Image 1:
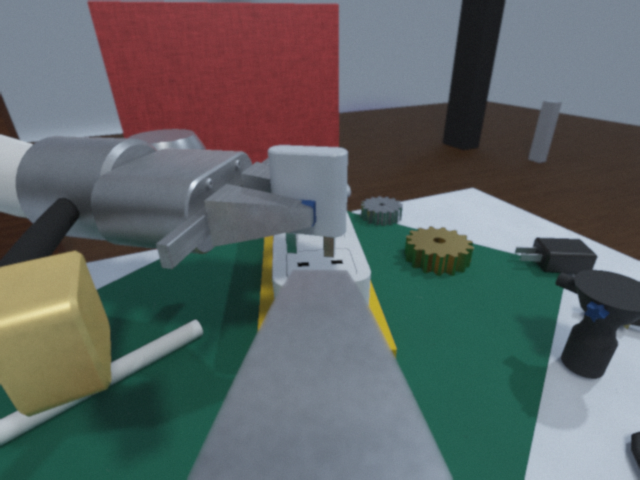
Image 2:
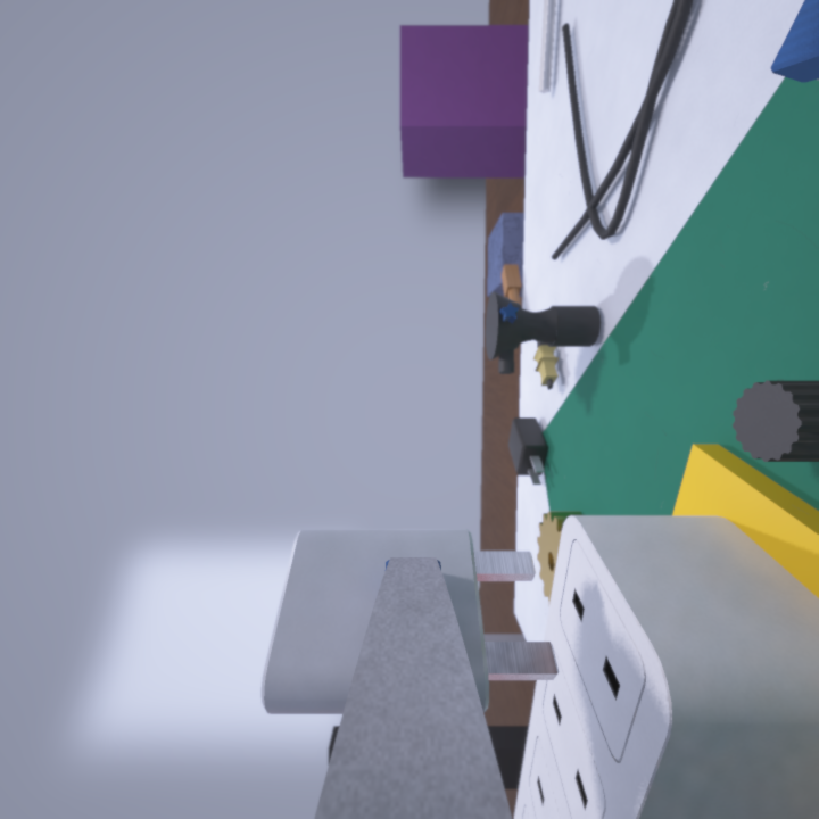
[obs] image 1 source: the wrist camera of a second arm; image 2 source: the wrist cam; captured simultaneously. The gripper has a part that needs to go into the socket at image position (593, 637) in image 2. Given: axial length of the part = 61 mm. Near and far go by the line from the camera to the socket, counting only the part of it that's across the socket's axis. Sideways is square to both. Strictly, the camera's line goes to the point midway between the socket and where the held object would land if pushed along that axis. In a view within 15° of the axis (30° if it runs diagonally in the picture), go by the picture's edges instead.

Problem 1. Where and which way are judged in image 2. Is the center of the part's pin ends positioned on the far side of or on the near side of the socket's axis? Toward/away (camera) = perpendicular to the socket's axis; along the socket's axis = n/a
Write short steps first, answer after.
Image 2: leading end at (542,609), socket at (593,637)
Image 1: leading end at (311,254), socket at (320,263)
Let g be the gap along the axis, d the offset away from image 2's camera, and s the offset downward in image 2
s ≈ -6.4 mm
In image 2 it looks 10.1 mm out along the axis: 0.93 g + 0.36 d + 0.01 s = 10.1
In image 1 it looks -5.1 mm across the axis (right is positive): 0.58 d - 0.81 s = -5.1
Solving: g = 17.8 mm, d = -17.7 mm
So: Near side
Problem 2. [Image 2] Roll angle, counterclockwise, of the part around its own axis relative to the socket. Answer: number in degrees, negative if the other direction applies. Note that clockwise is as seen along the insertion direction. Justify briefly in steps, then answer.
Across its leading end, its midline runs from (530,554) to (557,677)
Matched to the socket, that would run from (527,566) to (562,665)
So it's rolled about 19° clockwise
So: -19
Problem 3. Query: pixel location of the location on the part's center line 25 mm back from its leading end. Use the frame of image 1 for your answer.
(309,215)
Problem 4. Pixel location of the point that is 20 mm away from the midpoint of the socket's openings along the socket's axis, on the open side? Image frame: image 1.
(319,235)
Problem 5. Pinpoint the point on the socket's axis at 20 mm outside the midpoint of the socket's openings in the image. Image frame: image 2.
(519,637)
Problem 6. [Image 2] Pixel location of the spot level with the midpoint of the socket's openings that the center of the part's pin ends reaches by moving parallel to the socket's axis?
(616,609)
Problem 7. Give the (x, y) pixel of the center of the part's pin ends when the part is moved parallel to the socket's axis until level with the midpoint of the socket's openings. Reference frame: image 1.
(312,279)
